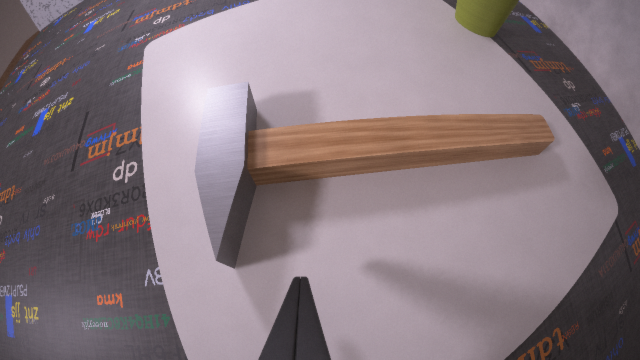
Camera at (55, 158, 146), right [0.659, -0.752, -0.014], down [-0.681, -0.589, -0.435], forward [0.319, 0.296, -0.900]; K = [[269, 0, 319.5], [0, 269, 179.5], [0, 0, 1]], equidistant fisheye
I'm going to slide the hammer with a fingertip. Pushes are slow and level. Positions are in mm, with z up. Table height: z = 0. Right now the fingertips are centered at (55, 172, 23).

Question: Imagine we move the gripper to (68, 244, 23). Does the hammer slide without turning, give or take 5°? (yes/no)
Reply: no

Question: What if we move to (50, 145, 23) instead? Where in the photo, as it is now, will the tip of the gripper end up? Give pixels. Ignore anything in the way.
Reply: (338, 327)

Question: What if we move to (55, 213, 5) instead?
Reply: (249, 231)

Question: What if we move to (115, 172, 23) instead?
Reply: (380, 188)
